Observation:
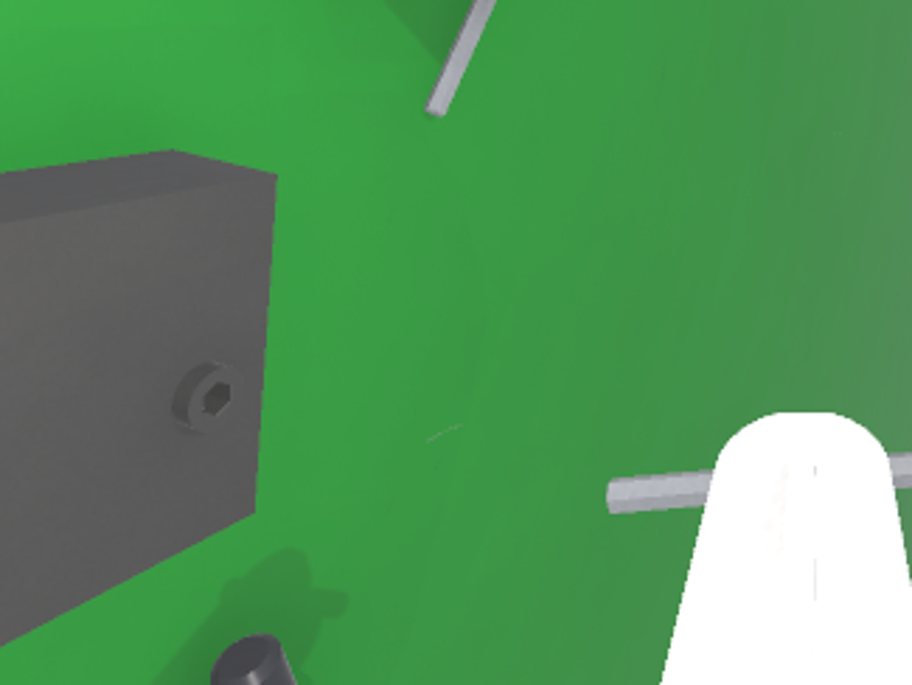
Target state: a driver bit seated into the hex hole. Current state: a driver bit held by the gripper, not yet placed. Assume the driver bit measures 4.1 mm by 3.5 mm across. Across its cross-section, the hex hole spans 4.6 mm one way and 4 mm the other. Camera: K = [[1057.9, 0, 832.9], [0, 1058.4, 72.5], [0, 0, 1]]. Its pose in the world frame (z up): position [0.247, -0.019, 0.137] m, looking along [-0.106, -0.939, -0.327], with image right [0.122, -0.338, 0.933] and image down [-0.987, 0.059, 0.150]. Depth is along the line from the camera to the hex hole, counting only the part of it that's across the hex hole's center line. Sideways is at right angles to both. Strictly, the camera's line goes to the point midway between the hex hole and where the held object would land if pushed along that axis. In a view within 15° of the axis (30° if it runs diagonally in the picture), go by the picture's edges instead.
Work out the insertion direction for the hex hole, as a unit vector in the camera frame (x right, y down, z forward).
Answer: [-0.93, -0.15, 0.33]
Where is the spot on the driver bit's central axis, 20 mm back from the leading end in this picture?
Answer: (776, 481)
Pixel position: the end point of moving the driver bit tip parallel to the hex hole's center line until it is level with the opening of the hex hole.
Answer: (259, 381)
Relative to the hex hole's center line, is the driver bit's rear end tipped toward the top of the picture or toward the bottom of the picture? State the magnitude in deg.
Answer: 21 degrees up
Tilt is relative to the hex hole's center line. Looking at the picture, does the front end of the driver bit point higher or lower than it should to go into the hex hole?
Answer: lower
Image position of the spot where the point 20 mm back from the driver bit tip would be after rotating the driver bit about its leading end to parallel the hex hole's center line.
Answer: (762, 545)
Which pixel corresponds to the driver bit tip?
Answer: (610, 496)
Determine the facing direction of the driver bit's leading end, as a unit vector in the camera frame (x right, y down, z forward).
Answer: [-0.99, 0.10, 0.03]
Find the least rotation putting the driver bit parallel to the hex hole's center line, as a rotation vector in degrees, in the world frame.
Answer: [-19, -13, 0]
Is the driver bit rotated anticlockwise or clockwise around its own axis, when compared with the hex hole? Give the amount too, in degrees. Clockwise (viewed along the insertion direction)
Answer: Unclear from this view: probably between 5 degrees anticlockwise and 34 degrees anticlockwise. A closer look or another angle would help.
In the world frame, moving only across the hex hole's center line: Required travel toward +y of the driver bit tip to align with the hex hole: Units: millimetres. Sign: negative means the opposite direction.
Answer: 6
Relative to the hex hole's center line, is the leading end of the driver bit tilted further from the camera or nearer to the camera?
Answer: nearer
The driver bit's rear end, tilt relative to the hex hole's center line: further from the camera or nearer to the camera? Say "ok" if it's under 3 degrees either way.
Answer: further
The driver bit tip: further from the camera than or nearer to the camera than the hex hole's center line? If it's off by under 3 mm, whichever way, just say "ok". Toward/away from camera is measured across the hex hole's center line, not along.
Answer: further
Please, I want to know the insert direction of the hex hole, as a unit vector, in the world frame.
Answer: [0.00, 0.00, -1.00]
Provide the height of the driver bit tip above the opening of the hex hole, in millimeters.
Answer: 56
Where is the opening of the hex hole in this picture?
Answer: (217, 399)
